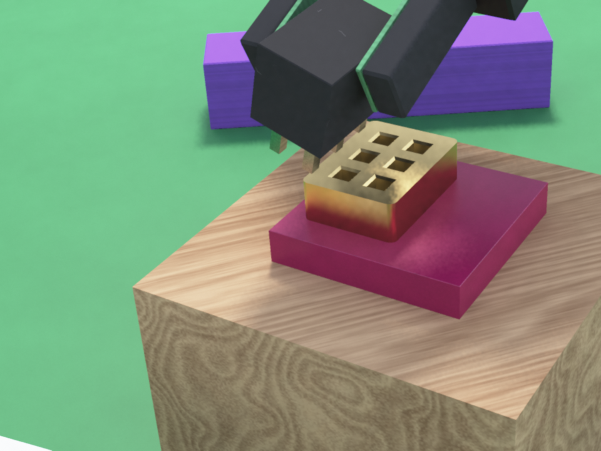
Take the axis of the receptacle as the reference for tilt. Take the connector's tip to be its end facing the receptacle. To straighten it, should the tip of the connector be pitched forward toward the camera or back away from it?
The tip should be pitched forward toward the camera.
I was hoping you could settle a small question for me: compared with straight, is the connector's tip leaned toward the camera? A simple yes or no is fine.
No
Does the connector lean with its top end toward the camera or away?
toward
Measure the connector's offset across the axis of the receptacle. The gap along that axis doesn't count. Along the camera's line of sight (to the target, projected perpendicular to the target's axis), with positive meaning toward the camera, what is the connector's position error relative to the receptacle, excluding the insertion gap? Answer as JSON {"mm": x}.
{"mm": 1.6}
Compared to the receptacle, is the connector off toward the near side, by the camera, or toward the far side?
Toward the near side, 1.6 mm.
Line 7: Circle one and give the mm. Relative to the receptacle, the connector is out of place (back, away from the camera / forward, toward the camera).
Forward, toward the camera, 1.6 mm
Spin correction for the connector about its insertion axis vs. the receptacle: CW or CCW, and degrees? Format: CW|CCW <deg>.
CCW 4
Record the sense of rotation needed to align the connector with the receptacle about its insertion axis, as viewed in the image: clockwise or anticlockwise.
anticlockwise
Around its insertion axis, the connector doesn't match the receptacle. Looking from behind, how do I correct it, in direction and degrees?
Counter-clockwise by 4°
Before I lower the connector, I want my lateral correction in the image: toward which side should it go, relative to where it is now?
The right.
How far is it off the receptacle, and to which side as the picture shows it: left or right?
18.8 mm to the left
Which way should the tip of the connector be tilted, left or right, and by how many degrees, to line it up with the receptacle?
Right, 10 degrees
